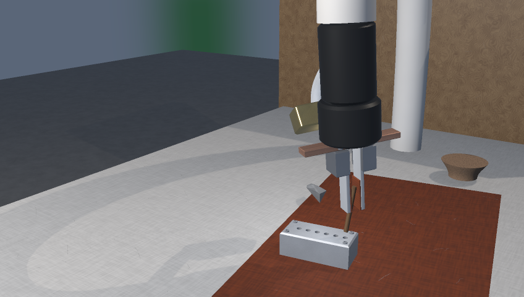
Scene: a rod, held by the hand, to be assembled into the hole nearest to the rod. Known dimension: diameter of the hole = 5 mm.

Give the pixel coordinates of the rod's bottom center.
(345, 231)
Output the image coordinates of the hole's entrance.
(345, 237)
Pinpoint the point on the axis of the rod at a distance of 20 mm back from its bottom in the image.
(349, 212)
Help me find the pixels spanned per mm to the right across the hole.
1.0
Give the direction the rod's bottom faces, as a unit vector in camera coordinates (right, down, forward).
[-0.13, 0.95, 0.27]
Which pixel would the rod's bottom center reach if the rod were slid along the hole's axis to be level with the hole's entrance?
(345, 237)
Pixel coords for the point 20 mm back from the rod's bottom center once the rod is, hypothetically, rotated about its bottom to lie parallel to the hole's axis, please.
(346, 212)
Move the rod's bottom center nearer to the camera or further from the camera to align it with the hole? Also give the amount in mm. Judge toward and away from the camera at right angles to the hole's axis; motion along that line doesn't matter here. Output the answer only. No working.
1 mm further
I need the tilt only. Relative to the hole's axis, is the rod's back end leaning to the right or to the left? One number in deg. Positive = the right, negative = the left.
7.3
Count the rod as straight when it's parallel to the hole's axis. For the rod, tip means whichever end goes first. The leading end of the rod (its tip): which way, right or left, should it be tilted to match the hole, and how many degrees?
Right, 7.3°
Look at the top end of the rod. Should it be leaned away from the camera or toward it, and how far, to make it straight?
Toward the camera, 3.9 degrees
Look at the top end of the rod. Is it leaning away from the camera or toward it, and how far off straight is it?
Away from the camera, 3.9 degrees
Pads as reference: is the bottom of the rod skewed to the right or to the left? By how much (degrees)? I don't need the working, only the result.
13.5 degrees left
